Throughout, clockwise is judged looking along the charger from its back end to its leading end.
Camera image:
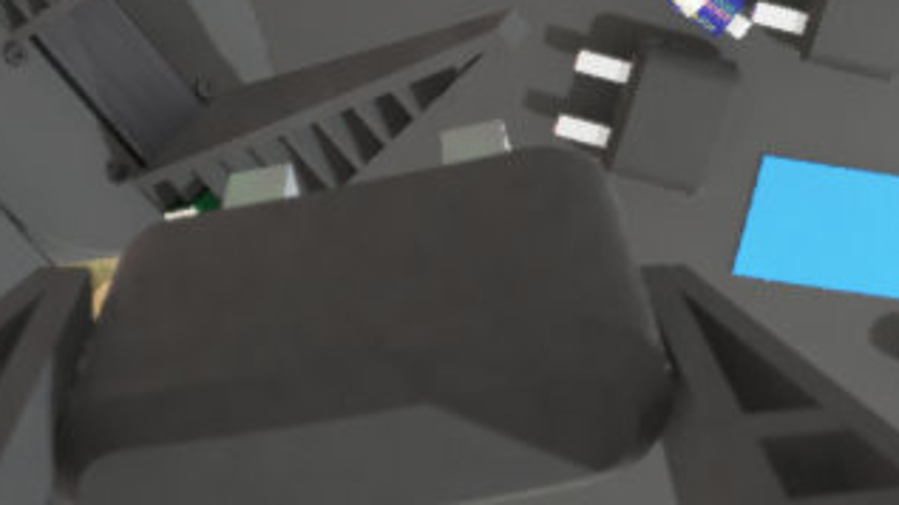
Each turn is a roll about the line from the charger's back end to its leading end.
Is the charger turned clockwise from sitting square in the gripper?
No
